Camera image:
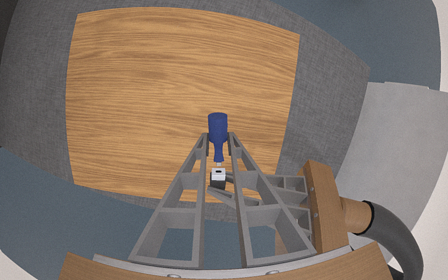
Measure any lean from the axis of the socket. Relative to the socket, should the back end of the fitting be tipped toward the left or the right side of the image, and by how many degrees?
Toward the right side, 5 degrees
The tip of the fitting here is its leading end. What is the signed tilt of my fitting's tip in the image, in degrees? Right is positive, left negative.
5°
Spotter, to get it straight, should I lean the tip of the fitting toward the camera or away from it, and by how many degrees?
Away from the camera, 7°
